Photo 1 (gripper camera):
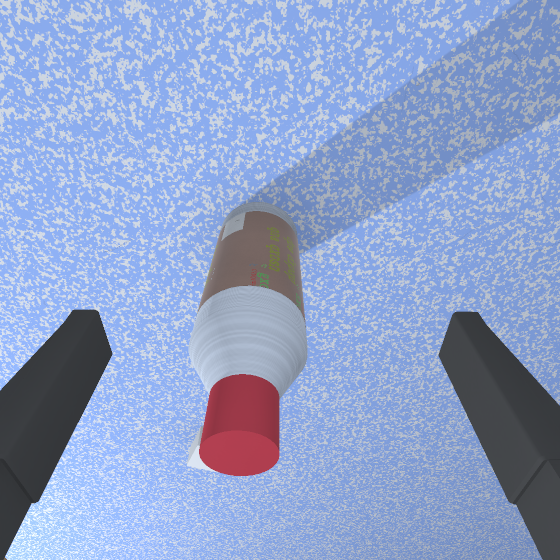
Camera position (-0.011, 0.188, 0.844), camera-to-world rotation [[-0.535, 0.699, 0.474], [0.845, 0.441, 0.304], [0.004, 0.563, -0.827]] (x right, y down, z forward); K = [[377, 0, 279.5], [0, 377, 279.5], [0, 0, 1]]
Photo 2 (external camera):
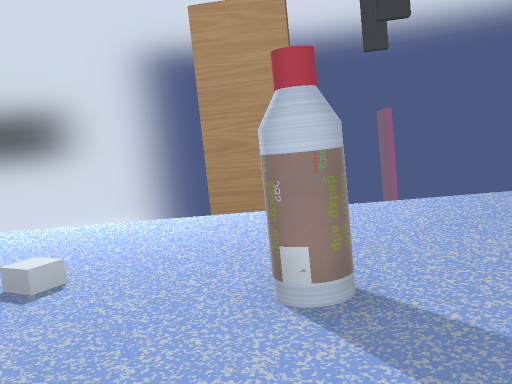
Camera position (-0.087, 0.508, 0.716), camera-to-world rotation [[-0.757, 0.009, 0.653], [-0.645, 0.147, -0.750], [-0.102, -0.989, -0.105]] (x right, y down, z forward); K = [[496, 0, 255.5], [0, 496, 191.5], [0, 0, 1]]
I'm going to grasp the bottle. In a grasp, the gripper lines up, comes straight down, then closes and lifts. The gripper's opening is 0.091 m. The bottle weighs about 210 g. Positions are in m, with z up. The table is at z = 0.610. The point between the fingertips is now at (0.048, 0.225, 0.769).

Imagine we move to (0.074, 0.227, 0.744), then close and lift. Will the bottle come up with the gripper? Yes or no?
No
